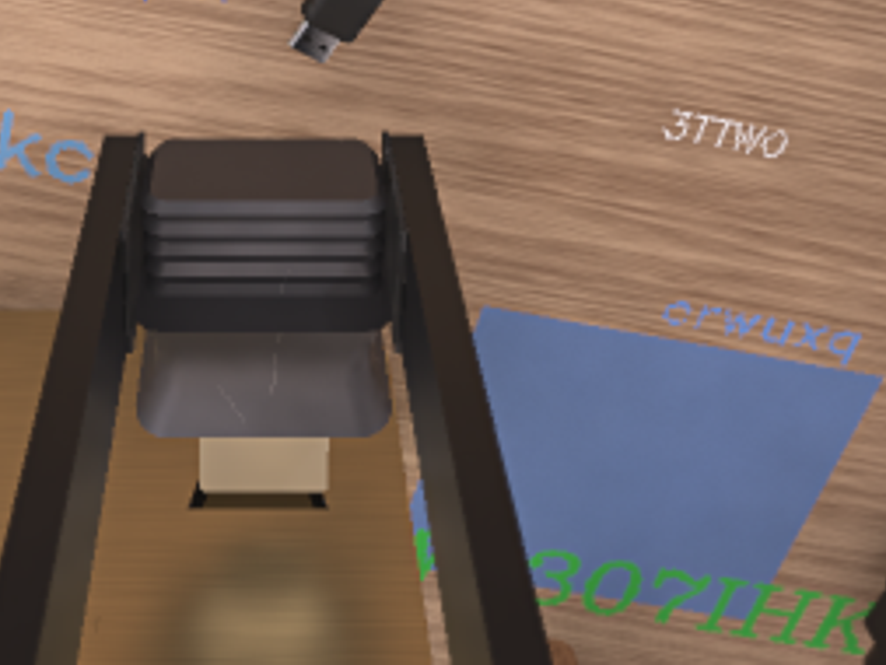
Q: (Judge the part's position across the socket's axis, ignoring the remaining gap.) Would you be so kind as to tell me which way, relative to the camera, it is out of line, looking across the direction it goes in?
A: Toward the camera
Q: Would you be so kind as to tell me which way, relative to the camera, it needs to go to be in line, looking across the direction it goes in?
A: Away from the camera
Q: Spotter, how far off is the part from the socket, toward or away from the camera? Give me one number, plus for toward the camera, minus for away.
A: +7.8 mm
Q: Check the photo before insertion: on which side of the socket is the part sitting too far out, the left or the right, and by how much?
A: The right, 1.0 mm
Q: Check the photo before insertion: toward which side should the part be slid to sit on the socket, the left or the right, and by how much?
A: The left, 1.0 mm
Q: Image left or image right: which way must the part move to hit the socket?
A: Image left
